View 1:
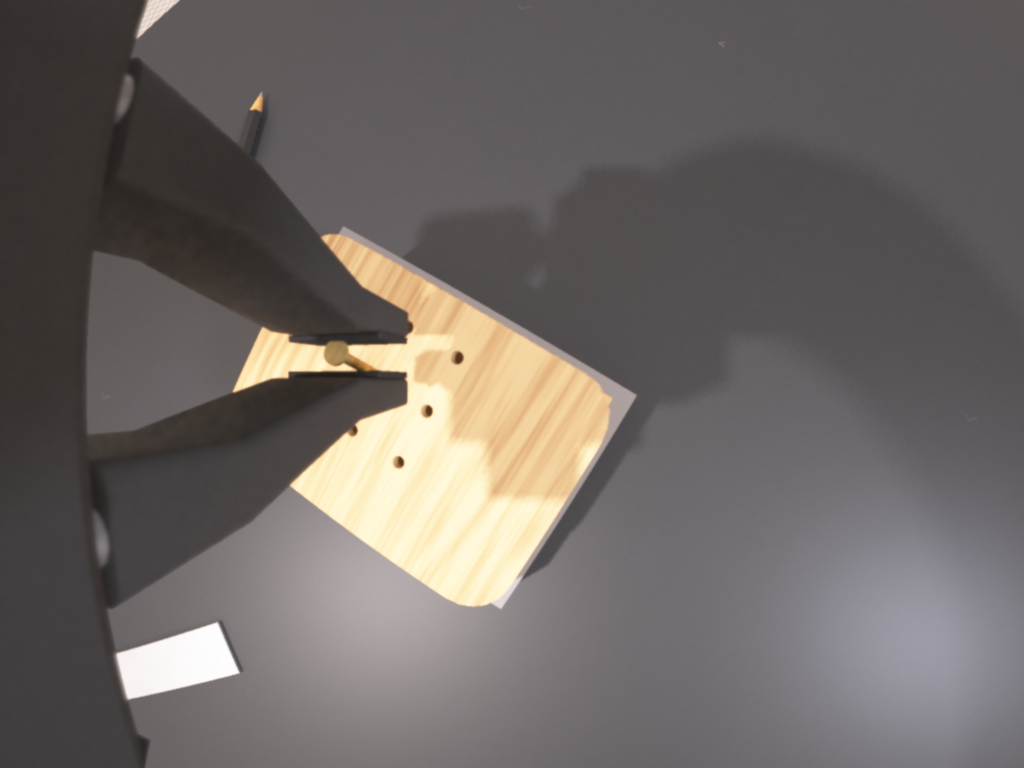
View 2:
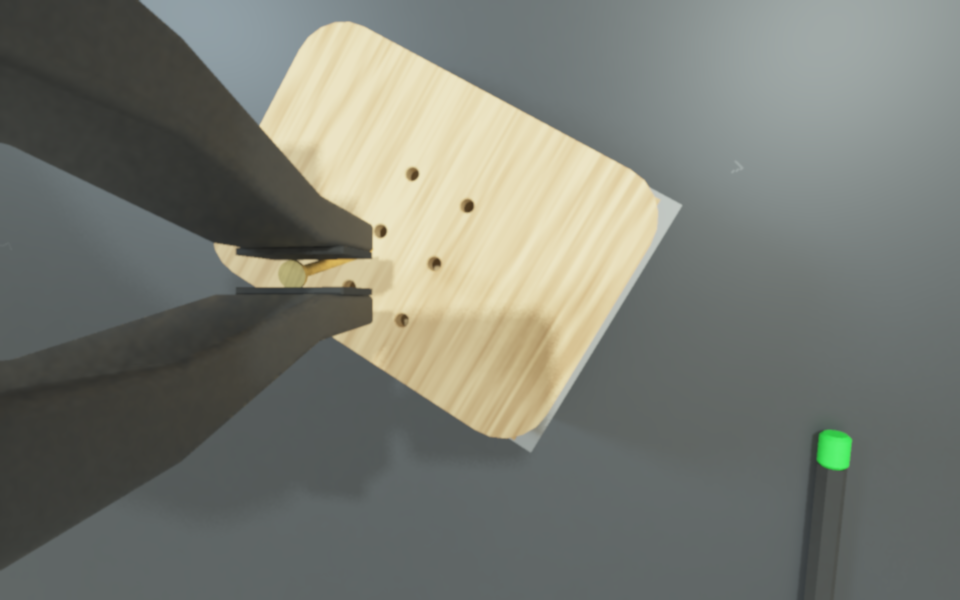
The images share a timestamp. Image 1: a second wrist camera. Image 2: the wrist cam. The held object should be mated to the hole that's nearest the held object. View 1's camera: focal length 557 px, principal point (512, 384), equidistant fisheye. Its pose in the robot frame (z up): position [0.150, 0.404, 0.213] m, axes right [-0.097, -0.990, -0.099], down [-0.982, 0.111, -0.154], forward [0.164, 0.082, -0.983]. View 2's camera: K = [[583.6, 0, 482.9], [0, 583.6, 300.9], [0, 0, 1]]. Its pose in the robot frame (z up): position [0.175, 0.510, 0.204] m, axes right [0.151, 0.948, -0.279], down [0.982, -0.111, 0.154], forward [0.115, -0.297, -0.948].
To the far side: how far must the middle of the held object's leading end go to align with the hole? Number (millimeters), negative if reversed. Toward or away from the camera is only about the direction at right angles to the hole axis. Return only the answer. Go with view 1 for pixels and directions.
-1
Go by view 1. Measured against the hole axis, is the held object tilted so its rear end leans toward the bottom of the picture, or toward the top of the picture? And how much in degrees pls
Up, 12°
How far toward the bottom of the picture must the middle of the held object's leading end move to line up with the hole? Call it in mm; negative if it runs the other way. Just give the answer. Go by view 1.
6
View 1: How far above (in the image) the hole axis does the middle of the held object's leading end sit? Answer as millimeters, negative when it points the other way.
6
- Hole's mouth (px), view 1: (426, 411)
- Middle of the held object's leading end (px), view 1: (408, 391)
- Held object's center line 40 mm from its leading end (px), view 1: (335, 352)
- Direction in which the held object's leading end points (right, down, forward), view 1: [0.19, 0.21, 0.96]
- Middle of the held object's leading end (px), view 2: (373, 248)
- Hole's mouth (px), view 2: (380, 231)
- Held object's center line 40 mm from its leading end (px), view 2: (291, 275)
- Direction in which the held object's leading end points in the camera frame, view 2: [0.19, -0.21, 0.96]
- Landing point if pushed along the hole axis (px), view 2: (386, 251)
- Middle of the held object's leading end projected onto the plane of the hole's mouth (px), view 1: (420, 391)
